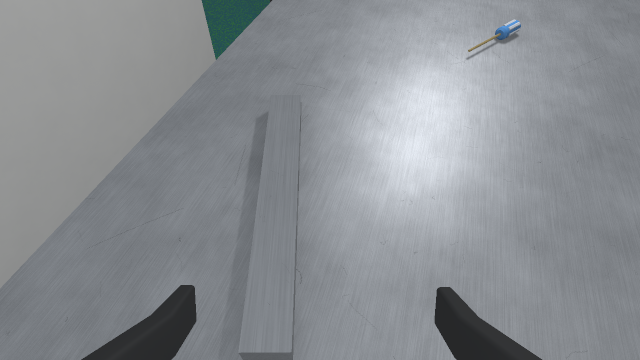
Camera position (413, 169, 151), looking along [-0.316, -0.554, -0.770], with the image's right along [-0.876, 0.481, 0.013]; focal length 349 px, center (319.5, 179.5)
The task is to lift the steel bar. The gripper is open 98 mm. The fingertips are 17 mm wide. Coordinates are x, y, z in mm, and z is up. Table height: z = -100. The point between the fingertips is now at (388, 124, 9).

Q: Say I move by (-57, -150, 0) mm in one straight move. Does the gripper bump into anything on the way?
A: No

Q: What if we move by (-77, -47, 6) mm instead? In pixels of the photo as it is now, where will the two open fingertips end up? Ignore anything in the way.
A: (310, 155) and (491, 157)
